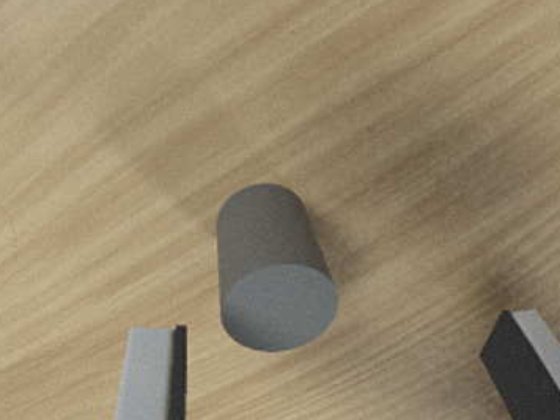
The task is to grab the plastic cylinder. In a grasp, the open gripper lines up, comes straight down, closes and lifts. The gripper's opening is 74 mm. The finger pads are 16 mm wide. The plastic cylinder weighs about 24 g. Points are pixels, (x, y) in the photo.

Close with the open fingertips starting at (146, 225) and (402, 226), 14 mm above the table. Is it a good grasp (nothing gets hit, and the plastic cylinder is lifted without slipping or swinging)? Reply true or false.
true
